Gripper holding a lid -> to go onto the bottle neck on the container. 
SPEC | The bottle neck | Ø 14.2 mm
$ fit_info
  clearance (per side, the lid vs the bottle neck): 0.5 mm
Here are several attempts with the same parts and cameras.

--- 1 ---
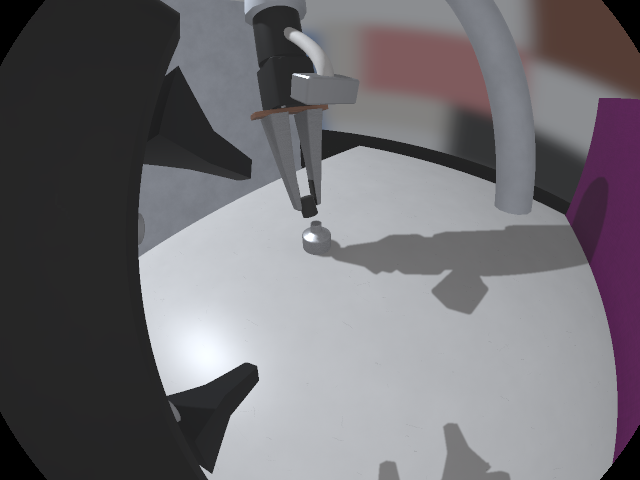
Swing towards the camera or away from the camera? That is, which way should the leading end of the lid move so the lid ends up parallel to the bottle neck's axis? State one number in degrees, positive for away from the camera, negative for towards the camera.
14

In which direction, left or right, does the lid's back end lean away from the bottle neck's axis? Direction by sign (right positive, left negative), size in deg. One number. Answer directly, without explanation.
-14

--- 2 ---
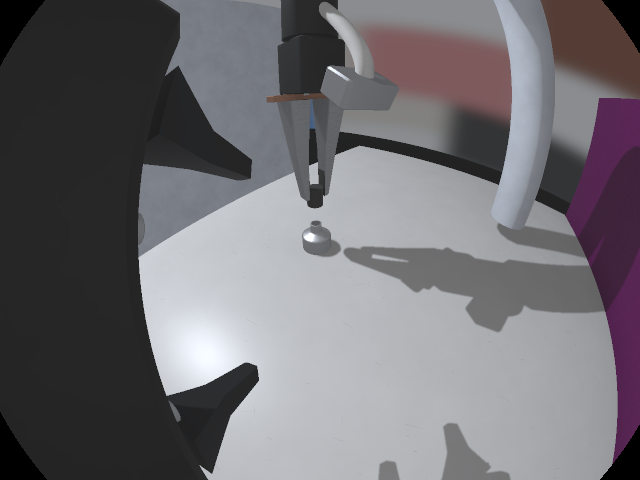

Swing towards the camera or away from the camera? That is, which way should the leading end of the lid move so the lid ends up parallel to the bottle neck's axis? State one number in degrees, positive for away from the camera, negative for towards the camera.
0

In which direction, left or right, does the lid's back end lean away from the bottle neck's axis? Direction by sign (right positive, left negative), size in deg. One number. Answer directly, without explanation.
0

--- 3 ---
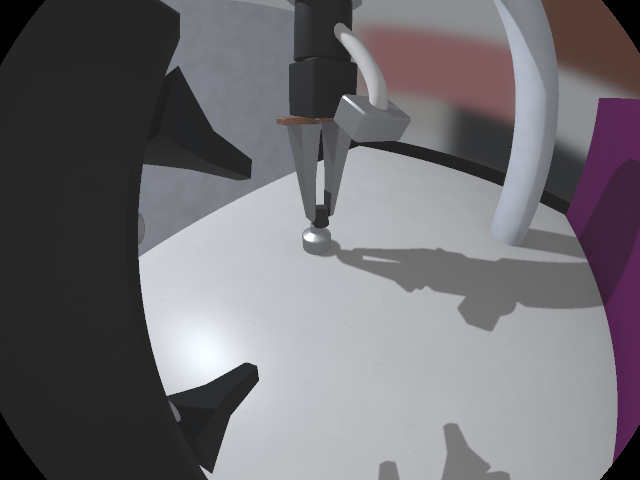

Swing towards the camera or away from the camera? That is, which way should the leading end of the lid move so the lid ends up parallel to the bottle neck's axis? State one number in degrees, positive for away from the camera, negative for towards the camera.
5

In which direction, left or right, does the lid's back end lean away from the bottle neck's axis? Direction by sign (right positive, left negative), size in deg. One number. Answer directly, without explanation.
-6

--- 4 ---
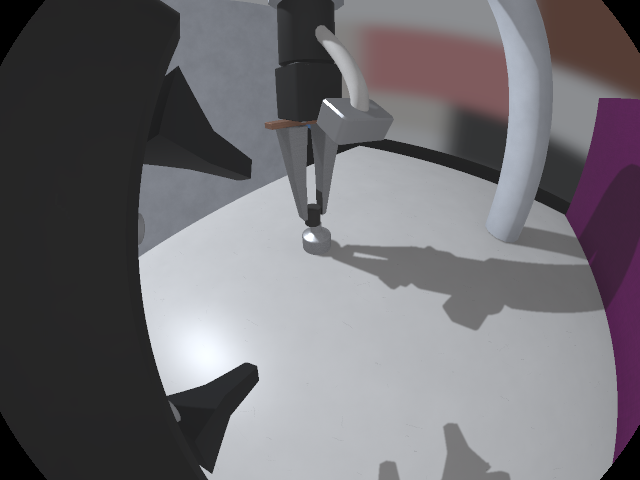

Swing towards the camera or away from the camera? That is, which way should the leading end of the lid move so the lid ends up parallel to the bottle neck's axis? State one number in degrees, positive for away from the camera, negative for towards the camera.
2

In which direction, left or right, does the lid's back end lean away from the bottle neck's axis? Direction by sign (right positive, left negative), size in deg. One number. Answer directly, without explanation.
2

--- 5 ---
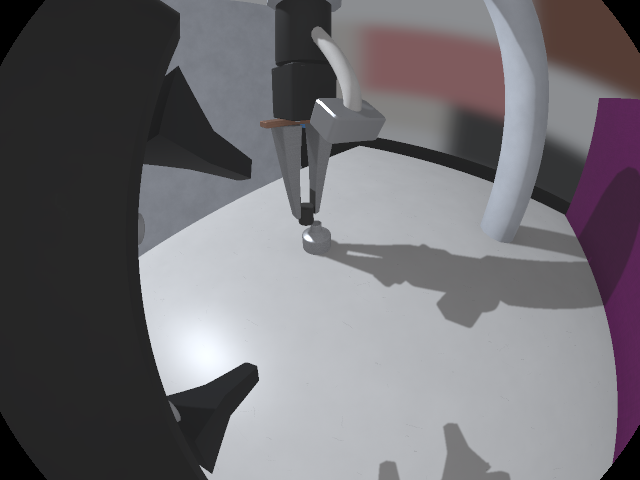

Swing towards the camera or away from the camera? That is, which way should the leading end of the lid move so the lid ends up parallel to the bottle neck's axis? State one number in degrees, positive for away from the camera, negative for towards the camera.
0

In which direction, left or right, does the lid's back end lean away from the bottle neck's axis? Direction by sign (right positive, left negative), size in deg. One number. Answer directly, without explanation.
2

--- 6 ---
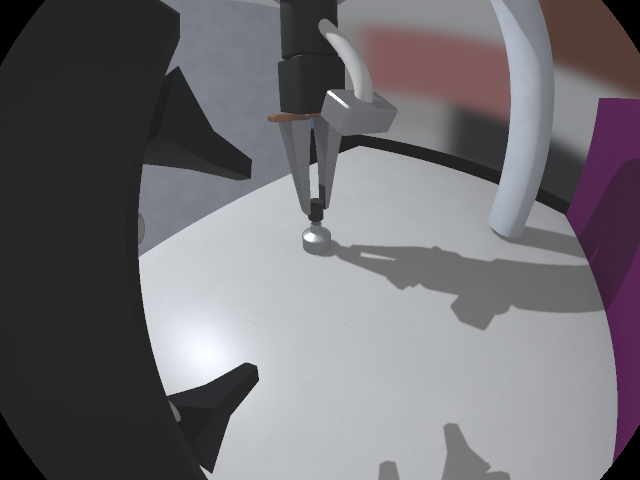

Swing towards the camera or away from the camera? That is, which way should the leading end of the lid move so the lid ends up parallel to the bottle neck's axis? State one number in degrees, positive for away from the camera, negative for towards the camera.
0

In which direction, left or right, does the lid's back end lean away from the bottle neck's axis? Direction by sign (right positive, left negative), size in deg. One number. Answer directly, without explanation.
0

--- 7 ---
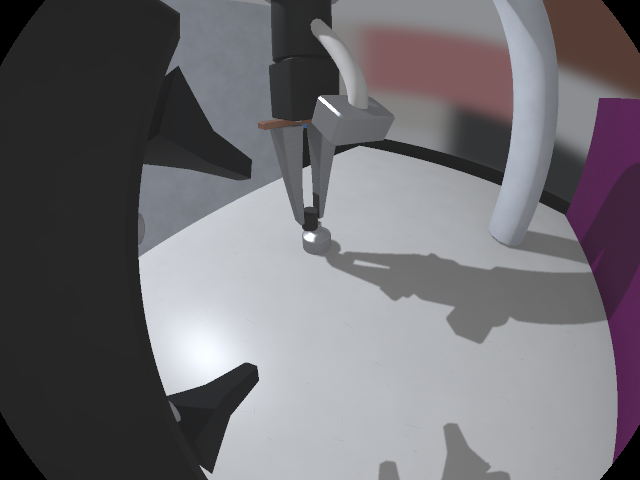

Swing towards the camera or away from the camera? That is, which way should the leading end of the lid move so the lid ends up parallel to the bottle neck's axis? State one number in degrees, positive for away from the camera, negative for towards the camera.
-2

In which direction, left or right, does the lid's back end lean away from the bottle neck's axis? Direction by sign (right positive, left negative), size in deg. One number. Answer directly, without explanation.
0

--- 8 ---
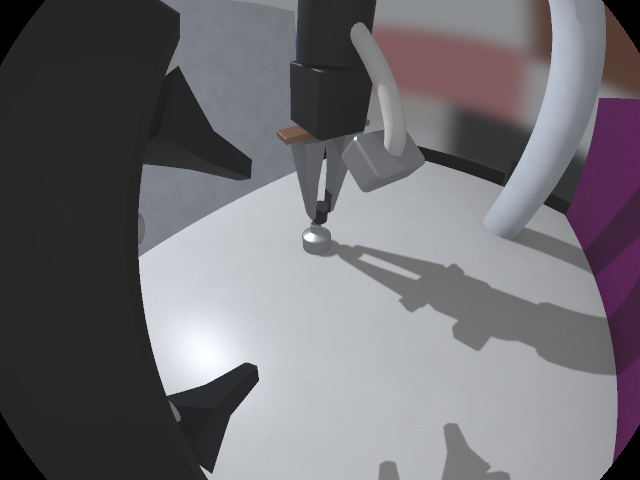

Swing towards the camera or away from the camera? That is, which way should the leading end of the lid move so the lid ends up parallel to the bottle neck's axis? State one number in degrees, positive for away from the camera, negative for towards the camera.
-17

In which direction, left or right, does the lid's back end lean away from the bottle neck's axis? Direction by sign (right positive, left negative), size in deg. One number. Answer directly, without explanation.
4
